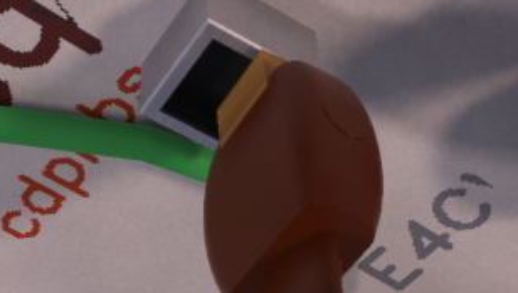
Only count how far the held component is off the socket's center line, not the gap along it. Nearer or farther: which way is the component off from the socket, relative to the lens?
Nearer
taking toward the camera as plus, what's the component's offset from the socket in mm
+0.8 mm
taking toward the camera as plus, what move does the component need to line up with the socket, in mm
-0.8 mm
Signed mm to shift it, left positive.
7.2 mm
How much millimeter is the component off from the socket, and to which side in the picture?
7.2 mm to the right
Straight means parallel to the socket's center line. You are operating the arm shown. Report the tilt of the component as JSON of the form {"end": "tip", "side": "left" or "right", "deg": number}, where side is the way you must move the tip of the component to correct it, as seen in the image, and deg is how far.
{"end": "tip", "side": "right", "deg": 3}
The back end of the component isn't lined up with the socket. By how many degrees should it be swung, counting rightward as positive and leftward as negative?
-3°
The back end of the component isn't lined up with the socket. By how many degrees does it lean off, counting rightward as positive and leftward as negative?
+3°
